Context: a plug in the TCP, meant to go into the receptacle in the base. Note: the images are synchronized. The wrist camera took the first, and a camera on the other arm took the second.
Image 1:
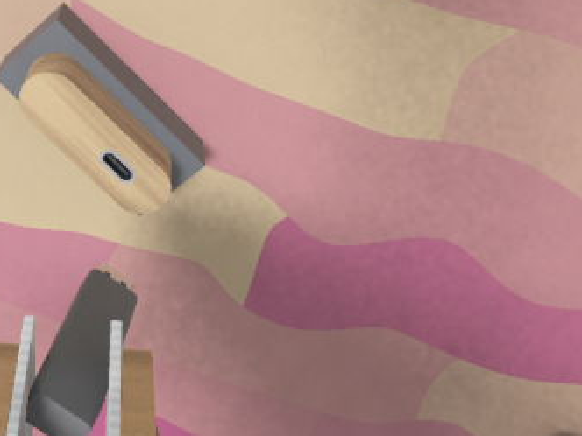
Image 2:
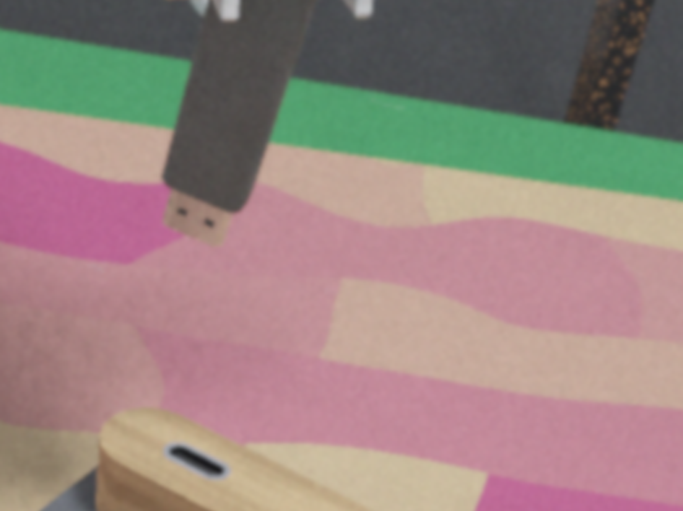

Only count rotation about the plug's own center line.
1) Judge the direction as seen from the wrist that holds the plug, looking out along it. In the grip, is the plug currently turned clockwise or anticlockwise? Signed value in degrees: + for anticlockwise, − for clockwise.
-28
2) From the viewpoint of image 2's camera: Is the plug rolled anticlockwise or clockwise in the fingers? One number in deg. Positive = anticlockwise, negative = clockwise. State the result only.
-28
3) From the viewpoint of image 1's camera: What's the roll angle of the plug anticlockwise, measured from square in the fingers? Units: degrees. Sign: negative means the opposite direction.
-28
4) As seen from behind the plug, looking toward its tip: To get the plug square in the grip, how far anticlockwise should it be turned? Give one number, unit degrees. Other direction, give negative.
28
